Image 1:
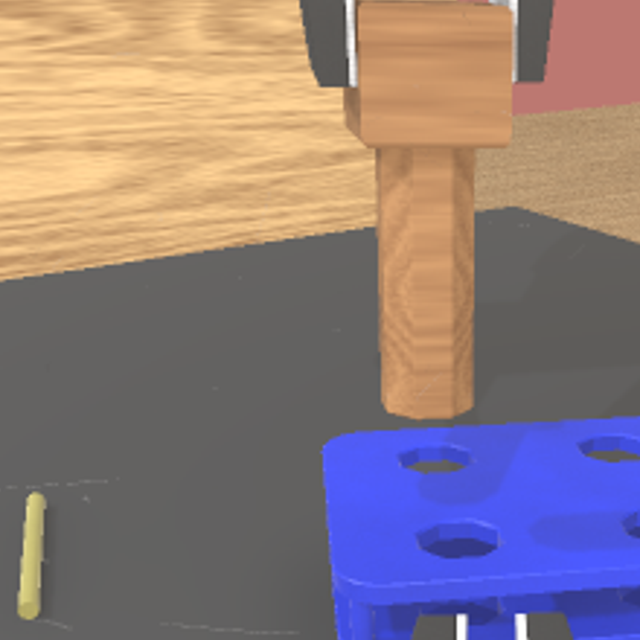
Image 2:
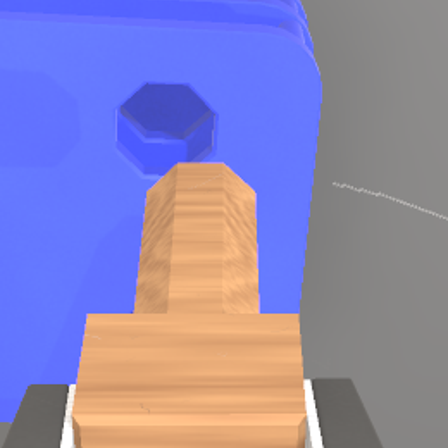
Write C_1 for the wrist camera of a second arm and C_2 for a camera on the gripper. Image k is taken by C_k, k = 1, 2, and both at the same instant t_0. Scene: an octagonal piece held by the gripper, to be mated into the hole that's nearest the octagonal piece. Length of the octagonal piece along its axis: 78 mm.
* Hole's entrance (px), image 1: (459, 537)
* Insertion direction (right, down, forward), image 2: [-0.03, -0.57, 0.82]
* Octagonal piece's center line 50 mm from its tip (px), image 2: (195, 378)
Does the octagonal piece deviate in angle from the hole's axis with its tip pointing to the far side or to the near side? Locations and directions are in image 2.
Near side
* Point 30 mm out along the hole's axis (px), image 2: (163, 201)
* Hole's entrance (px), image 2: (165, 132)
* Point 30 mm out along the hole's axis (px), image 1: (457, 413)
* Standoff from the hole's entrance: 32 mm
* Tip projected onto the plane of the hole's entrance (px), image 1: (431, 538)
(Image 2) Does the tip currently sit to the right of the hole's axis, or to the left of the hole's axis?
Right
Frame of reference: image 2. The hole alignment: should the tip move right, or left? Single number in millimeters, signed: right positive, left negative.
-7
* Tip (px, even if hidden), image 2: (201, 210)
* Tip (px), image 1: (426, 406)
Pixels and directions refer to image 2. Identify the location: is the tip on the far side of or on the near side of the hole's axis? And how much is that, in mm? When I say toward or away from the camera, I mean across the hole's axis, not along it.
Far side, 1 mm
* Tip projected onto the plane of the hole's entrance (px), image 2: (199, 136)
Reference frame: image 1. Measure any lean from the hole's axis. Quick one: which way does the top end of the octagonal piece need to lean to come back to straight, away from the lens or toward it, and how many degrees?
Toward the lens, 2°
